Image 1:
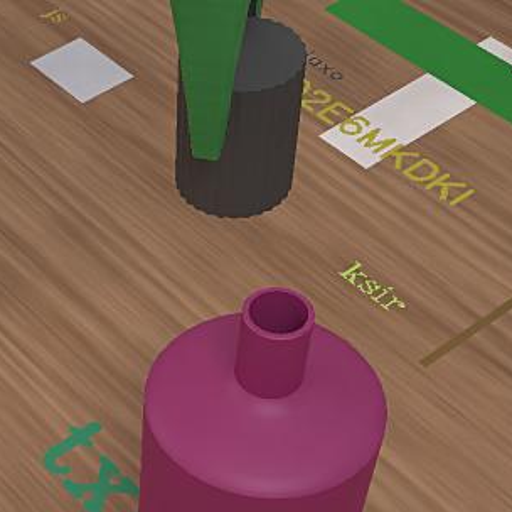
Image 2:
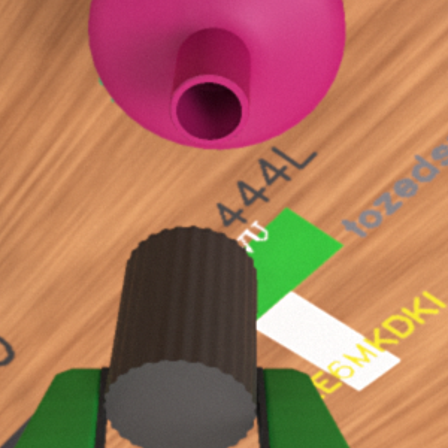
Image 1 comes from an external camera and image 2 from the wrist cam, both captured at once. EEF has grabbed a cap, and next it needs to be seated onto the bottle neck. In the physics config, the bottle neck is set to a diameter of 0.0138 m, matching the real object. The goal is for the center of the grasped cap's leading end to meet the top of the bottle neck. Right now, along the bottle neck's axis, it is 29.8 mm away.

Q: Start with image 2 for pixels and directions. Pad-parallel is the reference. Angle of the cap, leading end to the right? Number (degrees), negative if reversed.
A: 4
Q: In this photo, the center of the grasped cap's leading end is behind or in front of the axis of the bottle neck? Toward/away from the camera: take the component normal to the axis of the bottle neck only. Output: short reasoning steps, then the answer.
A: Image 2: leading end at (191, 276), bottle neck at (209, 111)
Image 1: leading end at (233, 179), bottle neck at (278, 312)
Let g be the gap along the axis, d the offset away from image 2's camera, and s the offset to the right in image 2
s ≈ -0.4 mm
In image 2 it looks 25.1 mm out along the axis: 0.51 g + 0.86 d = 25.1
In image 1 it looks 21.9 mm out along the axis: 0.69 g + 0.09 d - 0.72 s = 21.9
Solving: g = 29.8 mm, d = 11.5 mm
So: Behind
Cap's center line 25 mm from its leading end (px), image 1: (241, 59)
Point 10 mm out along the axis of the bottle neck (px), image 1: (284, 275)
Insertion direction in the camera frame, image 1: [0.06, 0.63, 0.77]
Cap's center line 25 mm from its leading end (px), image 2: (180, 403)
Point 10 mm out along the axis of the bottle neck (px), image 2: (206, 143)
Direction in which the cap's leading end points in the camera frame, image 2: [0.06, -0.68, 0.73]
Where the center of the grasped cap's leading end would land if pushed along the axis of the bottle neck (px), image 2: (201, 167)
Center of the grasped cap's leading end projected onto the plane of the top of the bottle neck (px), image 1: (220, 297)
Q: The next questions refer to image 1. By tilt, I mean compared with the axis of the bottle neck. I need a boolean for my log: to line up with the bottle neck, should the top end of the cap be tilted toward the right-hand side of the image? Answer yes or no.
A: yes
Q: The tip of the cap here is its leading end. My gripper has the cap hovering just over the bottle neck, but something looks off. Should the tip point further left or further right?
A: Further left.
